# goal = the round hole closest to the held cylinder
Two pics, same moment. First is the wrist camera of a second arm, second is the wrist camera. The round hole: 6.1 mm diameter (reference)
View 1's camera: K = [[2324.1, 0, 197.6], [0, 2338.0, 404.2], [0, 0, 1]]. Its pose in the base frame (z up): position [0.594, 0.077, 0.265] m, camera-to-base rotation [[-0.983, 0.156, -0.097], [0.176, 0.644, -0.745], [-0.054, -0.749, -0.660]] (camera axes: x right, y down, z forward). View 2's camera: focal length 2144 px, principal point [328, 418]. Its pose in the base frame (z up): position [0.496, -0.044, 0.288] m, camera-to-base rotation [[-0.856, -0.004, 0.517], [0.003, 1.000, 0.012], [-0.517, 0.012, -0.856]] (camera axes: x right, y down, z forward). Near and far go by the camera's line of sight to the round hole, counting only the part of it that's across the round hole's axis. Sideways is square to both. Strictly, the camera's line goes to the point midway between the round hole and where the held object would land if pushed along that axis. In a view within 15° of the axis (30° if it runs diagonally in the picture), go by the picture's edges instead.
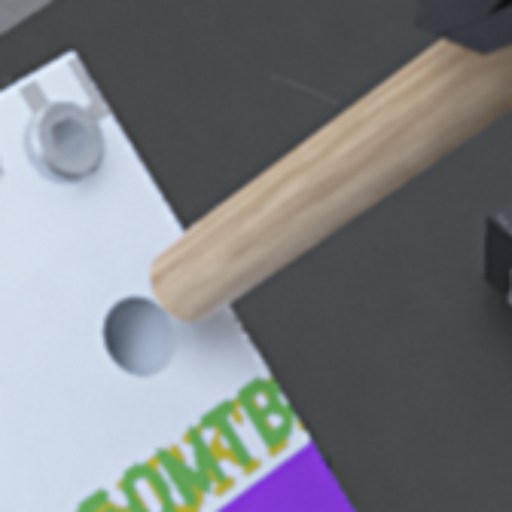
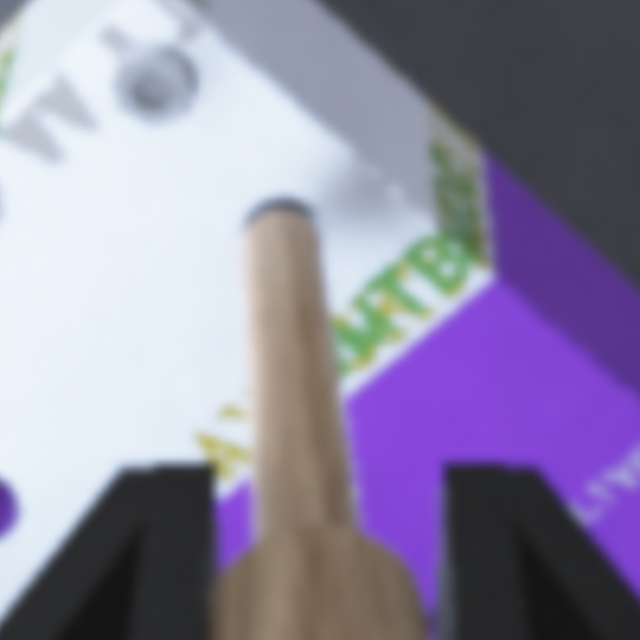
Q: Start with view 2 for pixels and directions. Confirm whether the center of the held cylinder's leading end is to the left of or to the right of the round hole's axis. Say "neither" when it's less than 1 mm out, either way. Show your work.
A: Tip at [281, 249], round hole at [282, 231]
Gap along the axis ≈ 6.3 mm
Pushed straight in, it lands at [282, 202]
Its miss has a component of 1.1 px to the left
Scale that way ≈ 13.74 px/mm
Offset = 1.1 / 13.74 = 0.1 mm
Answer: neither
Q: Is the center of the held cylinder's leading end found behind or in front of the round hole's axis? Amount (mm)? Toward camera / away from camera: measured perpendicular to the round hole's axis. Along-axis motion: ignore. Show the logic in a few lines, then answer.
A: View 2: tip at [281, 249], round hole at [282, 231]
View 1: tip at [184, 284], round hole at [139, 336]
Let g be the gap along the axis, d the offset away from view 2's camera, and s the offset to the right in view 2
s ≈ -0.1 mm
In view 2 it looks 1.3 mm out along the axis: 0.53 g + 0.85 d = 1.3
In view 1 it looks 4.5 mm out along the axis: 0.5 g - 0.57 d + 0.65 s = 4.5
Solving: g = 6.4 mm, d = -2.4 mm
Answer: In front, 2.4 mm
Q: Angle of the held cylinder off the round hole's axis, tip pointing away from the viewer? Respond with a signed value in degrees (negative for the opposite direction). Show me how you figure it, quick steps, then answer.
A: If it were straight, the held cylinder would be seen about 33° from end-on
It's seen about 23° from end-on
Its back end leans 33 - 23 = 10° toward the viewer, so its tip points away from the viewer
Answer: +10
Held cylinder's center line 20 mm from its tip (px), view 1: [347, 167]
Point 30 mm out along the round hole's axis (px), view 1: [355, 229]
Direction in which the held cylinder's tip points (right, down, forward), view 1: [-0.54, 0.34, 0.77]
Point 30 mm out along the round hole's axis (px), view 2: [274, 490]
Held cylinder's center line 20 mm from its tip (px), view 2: [292, 375]
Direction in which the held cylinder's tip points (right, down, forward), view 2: [-0.06, -0.46, 0.89]
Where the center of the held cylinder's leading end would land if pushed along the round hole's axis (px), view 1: [144, 305]
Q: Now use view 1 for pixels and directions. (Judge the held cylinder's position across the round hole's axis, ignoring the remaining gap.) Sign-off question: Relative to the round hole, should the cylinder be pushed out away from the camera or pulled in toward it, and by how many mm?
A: In toward the camera, 1.6 mm
